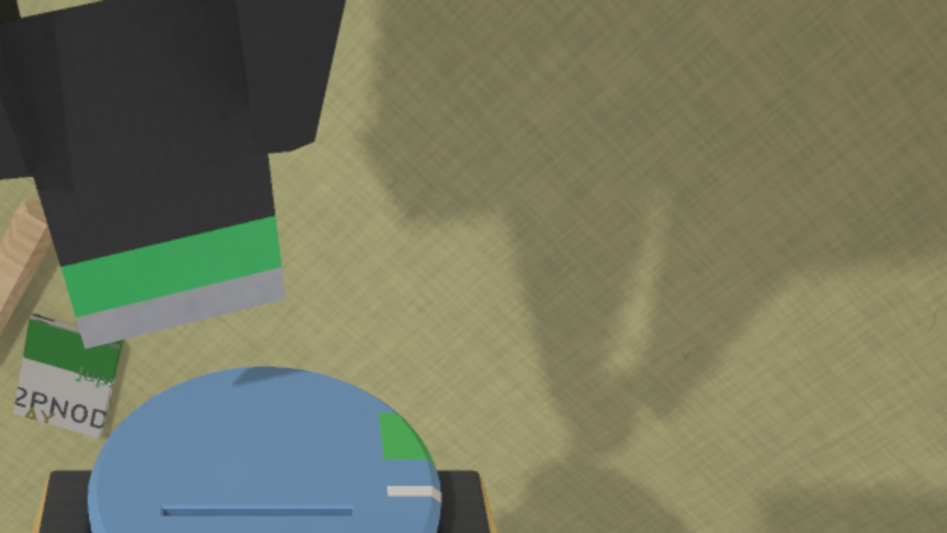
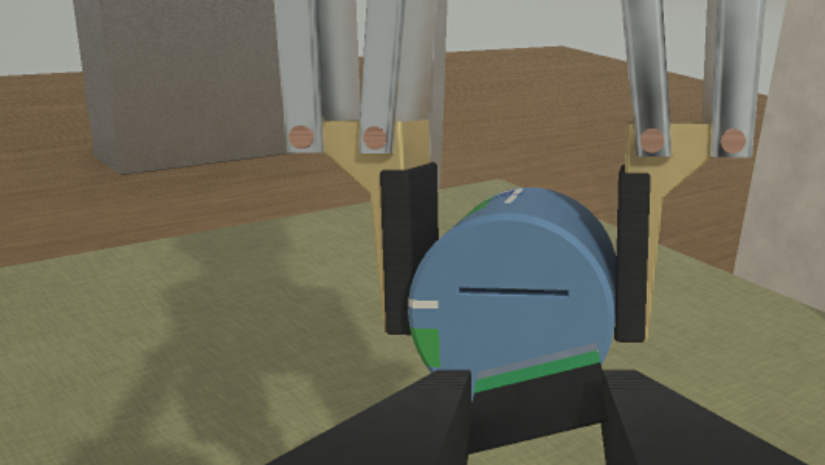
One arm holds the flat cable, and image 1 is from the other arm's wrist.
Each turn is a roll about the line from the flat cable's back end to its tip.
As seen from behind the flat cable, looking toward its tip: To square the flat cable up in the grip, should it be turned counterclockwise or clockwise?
clockwise
